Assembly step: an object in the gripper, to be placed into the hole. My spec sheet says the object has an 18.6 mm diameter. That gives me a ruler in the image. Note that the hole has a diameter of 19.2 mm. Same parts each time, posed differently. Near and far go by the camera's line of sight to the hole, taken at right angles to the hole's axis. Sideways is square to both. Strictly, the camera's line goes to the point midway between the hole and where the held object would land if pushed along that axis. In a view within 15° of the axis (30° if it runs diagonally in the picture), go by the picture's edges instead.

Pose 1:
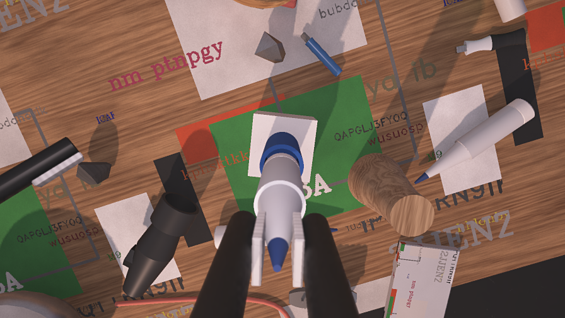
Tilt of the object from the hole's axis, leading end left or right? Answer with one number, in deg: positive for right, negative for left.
0.2

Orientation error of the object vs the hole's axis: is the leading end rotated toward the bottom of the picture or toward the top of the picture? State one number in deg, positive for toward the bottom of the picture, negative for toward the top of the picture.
-0.2

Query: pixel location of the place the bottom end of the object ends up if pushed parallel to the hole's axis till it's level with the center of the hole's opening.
(281, 166)

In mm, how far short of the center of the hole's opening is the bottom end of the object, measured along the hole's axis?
Unclear when looking along the axis: about 4 to 24 mm. A side view would settle it.

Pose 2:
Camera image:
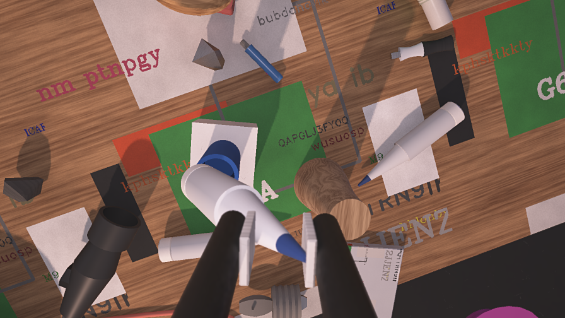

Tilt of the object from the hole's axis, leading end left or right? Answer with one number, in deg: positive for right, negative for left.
-21.8

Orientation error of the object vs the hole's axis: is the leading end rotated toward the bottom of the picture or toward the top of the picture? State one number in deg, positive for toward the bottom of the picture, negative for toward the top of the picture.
2.2

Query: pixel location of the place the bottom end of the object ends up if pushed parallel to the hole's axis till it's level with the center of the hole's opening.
(203, 175)

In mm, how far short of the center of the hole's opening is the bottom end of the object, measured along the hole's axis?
Unclear when looking along the axis: about 9 to 28 mm. A side view would settle it.

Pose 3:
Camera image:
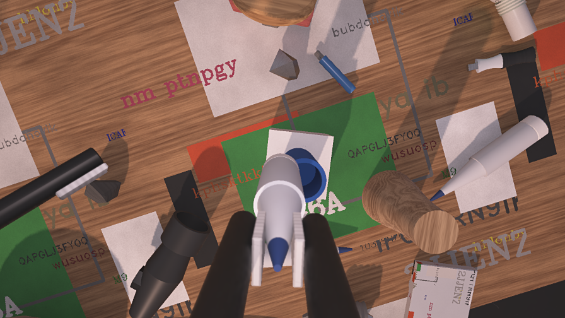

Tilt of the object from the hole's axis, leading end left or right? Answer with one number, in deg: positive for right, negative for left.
0.7

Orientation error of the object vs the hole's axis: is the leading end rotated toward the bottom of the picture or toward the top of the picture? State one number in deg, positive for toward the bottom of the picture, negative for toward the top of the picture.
-3.9

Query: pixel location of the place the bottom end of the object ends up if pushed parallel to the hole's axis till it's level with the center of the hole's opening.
(280, 169)

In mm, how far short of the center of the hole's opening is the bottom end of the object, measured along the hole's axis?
Unclear when looking along the axis: about 0 to 18 mm. A side view would settle it.

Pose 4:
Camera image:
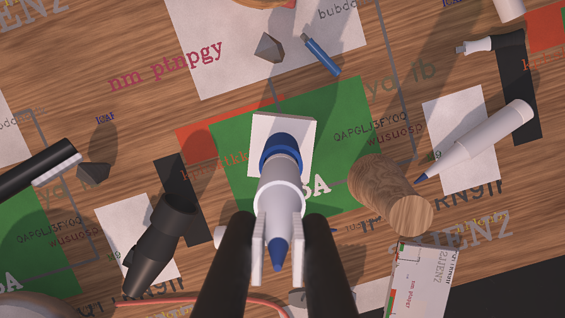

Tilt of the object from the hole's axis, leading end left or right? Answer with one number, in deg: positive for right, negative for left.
0.0

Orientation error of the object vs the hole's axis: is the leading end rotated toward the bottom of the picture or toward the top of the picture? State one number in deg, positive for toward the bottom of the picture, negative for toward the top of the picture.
0.0

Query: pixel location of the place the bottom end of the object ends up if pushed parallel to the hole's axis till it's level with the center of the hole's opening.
(280, 166)

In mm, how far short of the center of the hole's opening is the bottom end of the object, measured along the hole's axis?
Unclear when looking along the axis: about 4 to 24 mm. A side view would settle it.

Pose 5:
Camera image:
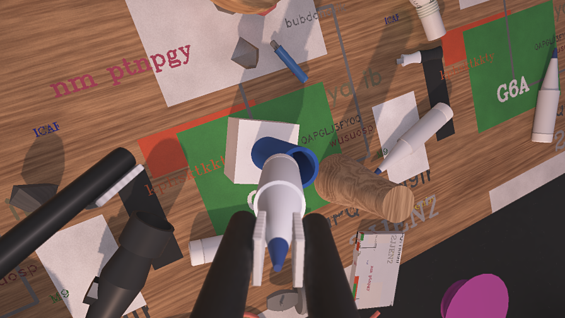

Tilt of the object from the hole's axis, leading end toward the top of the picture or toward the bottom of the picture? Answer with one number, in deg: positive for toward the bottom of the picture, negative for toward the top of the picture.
-10.9

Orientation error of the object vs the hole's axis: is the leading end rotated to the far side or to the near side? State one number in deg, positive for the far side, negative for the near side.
17.2

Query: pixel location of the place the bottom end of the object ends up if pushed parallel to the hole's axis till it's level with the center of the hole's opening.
(274, 167)

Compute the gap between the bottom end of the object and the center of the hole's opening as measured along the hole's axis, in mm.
10.2 mm

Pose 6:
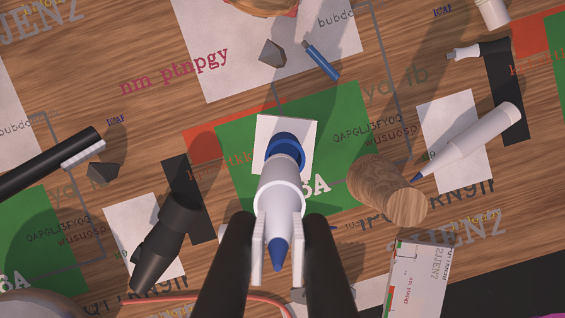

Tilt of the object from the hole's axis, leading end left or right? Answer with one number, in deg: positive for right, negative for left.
0.4

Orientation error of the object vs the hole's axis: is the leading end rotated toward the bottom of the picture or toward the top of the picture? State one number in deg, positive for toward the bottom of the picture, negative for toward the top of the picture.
-2.4

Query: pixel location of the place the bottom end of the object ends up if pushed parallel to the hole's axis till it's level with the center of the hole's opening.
(280, 163)

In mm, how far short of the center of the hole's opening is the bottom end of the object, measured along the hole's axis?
Unclear when looking along the axis: about 18 to 39 mm. A side view would settle it.
